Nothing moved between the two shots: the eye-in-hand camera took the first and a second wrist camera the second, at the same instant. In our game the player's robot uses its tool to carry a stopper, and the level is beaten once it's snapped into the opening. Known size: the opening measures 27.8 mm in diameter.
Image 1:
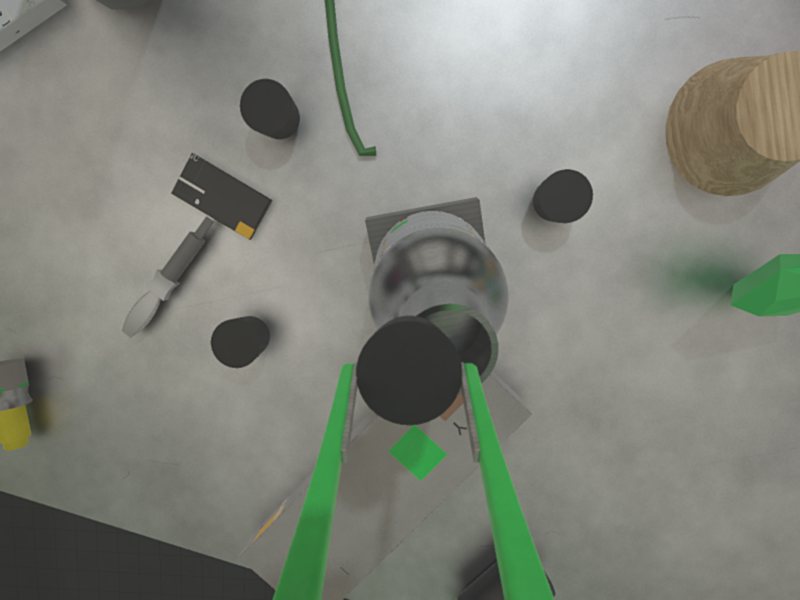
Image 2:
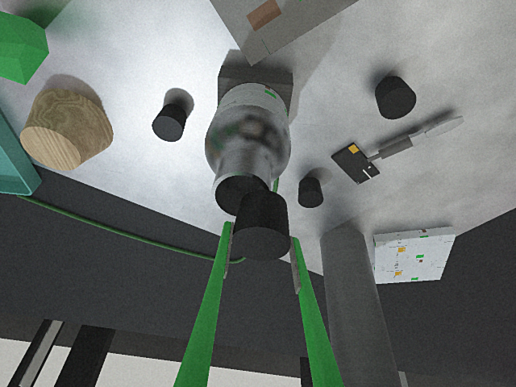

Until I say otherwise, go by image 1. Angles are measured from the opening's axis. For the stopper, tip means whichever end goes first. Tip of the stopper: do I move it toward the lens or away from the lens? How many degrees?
Toward the lens, 11°
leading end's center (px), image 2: (263, 205)
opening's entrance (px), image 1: (448, 351)
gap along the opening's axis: 0.003 m
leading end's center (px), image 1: (409, 354)
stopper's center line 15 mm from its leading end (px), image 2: (261, 228)
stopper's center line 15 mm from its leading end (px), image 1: (409, 365)
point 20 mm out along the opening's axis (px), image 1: (454, 379)
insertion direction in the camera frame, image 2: [0.04, -0.58, 0.81]

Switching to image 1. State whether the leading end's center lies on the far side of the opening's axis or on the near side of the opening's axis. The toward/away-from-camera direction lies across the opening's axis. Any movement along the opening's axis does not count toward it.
near side

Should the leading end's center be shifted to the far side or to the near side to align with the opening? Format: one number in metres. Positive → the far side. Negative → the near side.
0.002
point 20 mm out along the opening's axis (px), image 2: (237, 221)

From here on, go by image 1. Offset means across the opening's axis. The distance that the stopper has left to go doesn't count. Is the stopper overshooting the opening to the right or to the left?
left
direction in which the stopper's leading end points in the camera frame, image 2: [0.08, -0.72, 0.68]
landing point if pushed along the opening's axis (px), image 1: (409, 350)
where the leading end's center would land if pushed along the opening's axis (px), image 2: (263, 202)
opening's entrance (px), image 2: (240, 197)
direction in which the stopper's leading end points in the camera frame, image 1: [0.01, -0.11, 0.99]
